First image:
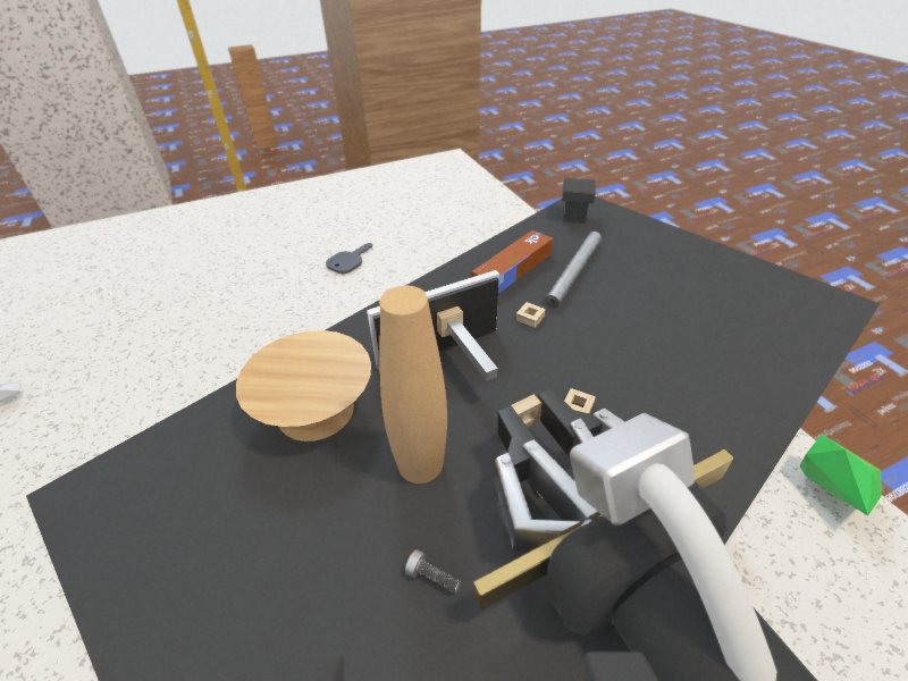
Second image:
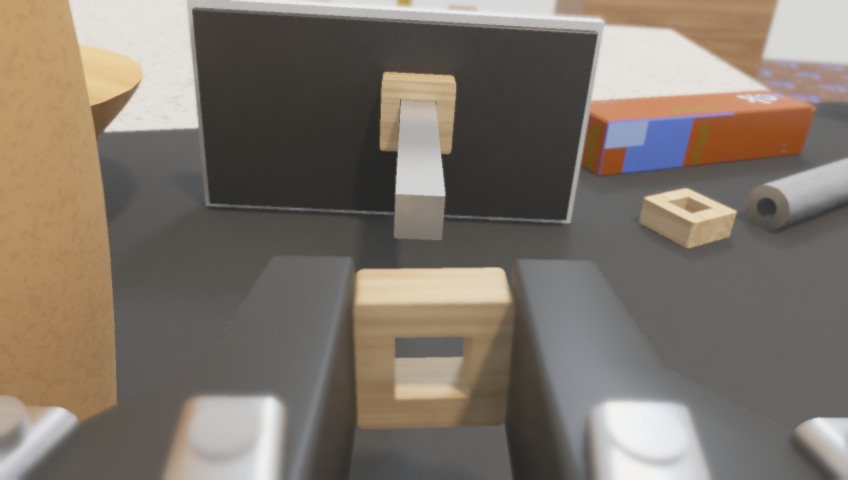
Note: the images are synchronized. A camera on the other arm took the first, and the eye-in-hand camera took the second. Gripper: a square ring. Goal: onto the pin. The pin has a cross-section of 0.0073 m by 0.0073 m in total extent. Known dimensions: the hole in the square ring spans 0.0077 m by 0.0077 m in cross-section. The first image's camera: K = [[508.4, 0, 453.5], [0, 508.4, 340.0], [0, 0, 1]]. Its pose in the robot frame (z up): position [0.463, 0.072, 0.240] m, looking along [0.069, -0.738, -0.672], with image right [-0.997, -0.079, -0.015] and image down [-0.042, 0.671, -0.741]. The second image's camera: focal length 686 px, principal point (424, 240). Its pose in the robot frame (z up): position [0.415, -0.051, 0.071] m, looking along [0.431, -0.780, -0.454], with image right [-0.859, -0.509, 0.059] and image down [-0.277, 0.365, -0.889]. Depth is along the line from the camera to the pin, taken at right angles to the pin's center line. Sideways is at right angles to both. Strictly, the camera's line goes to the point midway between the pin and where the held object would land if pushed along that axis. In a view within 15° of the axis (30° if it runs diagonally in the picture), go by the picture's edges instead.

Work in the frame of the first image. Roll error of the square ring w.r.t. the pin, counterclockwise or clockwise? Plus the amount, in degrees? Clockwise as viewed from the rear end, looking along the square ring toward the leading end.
Counterclockwise, 3°
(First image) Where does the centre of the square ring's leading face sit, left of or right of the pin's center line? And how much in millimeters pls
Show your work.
Leading end at (521, 409), pin at (491, 374)
Gap along the axis ≈ 30.0 mm
Pushed straight on, it lands at (493, 373)
Its miss has a component of 1.8 px right
Scale that way ≈ 1.74 px/mm
Offset = 1.8 / 1.74 = 1.0 mm
Answer: Right, 1.0 mm
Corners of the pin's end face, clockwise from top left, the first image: (486, 372), (497, 368), (497, 376), (486, 381)
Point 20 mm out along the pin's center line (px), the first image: (510, 397)
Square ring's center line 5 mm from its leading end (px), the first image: (526, 415)
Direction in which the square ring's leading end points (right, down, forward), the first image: [-0.48, -0.58, 0.65]
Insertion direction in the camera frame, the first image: [-0.45, -0.59, 0.66]
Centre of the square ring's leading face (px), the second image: (429, 329)
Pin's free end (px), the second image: (419, 217)
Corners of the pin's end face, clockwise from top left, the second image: (395, 193), (445, 196), (441, 240), (393, 238)
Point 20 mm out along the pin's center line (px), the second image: (420, 286)
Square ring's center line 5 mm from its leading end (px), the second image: (432, 356)
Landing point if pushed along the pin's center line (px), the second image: (425, 214)
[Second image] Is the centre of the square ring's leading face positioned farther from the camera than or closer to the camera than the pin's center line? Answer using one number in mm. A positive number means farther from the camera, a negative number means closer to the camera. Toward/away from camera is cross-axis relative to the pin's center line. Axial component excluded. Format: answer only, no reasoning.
-0.5
